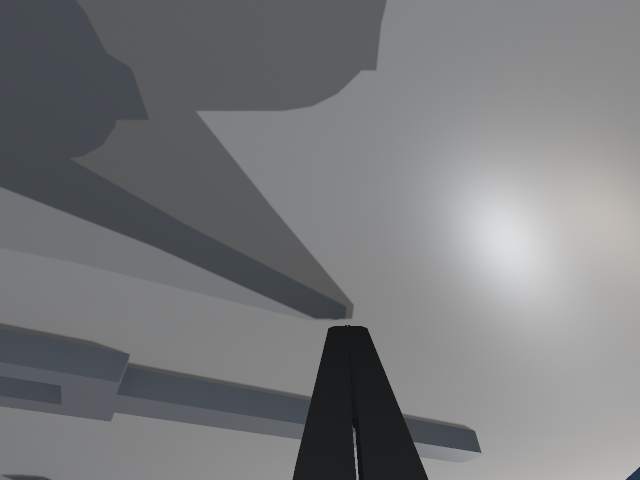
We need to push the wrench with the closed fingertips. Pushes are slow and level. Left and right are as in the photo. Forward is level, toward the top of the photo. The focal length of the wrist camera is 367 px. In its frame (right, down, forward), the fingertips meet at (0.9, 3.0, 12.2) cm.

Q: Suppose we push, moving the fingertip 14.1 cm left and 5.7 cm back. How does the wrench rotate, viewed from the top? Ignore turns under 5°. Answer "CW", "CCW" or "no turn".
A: CCW
